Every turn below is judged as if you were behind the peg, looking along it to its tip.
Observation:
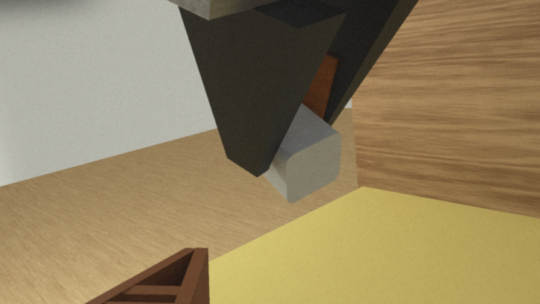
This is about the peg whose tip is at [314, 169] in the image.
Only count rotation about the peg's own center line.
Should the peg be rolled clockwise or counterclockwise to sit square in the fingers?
Counterclockwise
